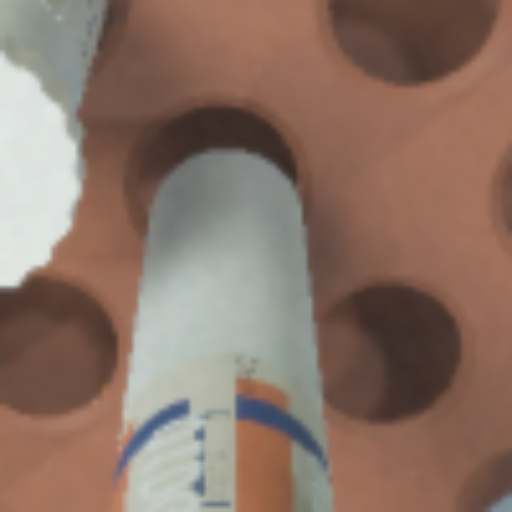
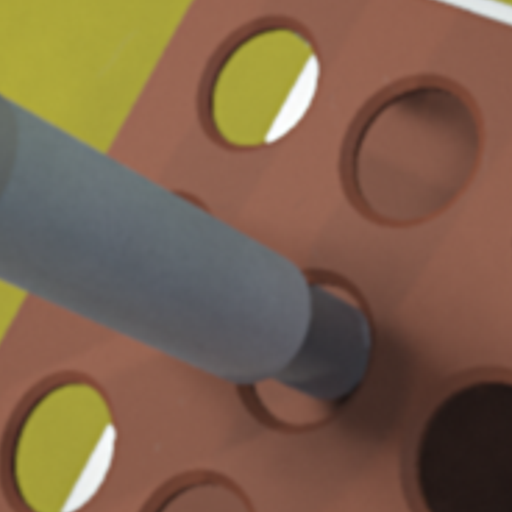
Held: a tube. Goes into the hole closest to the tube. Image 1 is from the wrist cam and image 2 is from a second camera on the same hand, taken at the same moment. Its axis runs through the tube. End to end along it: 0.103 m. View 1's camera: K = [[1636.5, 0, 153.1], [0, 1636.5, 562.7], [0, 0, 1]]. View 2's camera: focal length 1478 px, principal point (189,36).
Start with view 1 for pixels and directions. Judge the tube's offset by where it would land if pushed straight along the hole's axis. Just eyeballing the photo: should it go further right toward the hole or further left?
It should go further left.
